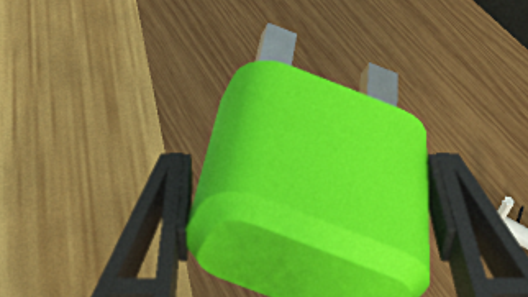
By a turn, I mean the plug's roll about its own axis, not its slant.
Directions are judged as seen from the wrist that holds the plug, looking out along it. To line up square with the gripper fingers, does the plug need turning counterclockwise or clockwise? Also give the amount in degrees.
counterclockwise, 19.4°
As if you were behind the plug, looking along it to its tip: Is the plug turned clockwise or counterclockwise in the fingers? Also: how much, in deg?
clockwise, 19.4°
